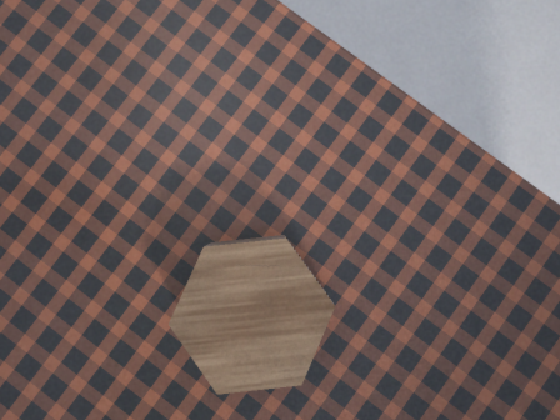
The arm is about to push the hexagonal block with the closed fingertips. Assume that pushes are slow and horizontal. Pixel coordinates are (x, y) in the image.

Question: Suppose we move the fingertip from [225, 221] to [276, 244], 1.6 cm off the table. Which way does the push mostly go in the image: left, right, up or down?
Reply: right

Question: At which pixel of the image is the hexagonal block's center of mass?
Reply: [253, 308]

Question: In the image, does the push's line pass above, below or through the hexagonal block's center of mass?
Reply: Above it

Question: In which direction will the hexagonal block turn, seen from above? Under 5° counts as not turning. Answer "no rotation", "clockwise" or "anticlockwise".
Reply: clockwise
